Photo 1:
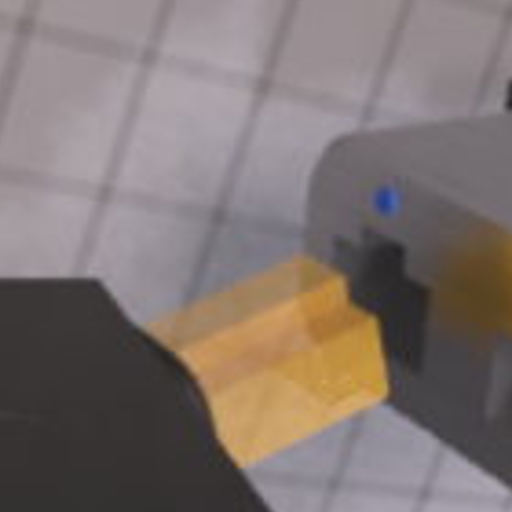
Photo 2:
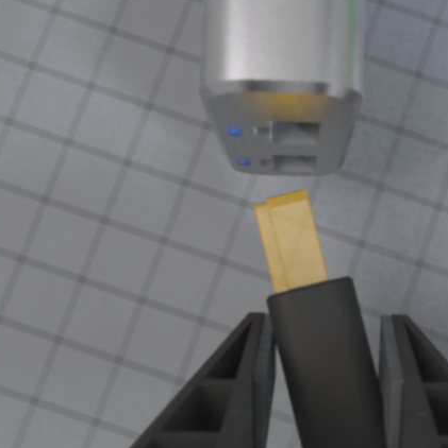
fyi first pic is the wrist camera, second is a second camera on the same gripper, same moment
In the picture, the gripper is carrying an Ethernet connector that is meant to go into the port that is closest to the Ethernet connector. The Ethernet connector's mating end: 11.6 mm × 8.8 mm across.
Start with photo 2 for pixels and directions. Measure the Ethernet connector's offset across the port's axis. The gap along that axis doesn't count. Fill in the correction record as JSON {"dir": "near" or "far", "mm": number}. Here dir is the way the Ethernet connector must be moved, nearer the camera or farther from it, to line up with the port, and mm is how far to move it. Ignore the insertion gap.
{"dir": "far", "mm": 4.4}
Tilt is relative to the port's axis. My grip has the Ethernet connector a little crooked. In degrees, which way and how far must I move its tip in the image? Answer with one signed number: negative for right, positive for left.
-15°
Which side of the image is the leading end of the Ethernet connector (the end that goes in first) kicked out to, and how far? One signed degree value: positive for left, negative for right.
15°
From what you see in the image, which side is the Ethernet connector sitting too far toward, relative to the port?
The left
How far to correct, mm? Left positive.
-1.1 mm
